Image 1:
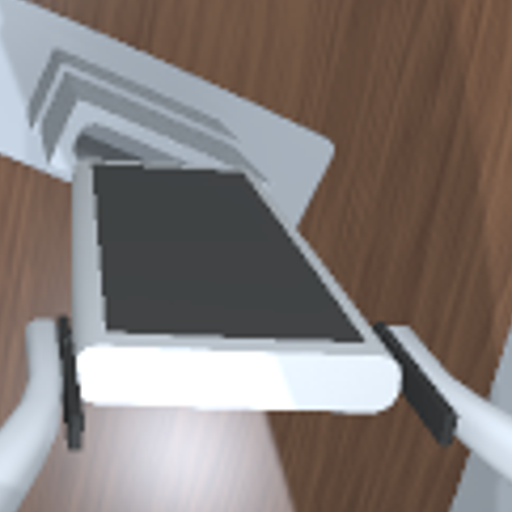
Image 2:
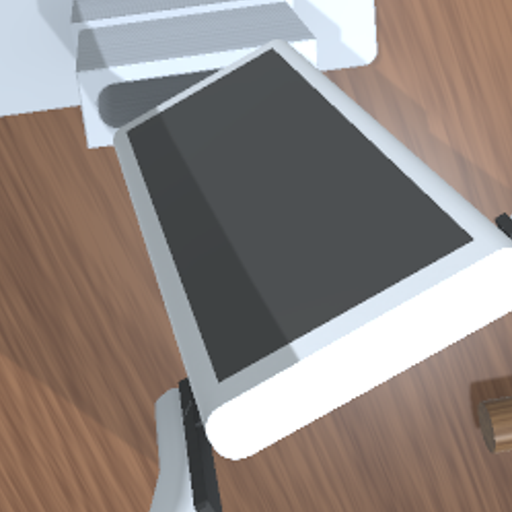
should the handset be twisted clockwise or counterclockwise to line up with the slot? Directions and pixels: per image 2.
clockwise

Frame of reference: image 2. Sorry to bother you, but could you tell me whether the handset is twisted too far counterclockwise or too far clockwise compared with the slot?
Counterclockwise

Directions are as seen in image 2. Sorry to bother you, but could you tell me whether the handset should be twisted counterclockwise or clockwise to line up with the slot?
Clockwise

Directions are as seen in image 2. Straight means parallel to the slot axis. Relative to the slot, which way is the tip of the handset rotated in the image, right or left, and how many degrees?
Left, 5 degrees

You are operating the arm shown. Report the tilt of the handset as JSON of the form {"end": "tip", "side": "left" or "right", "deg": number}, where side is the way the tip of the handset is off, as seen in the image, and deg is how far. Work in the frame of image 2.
{"end": "tip", "side": "left", "deg": 5}

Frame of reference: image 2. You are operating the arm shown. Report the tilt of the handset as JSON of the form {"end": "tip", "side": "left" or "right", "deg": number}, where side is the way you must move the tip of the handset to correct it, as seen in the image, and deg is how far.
{"end": "tip", "side": "right", "deg": 5}
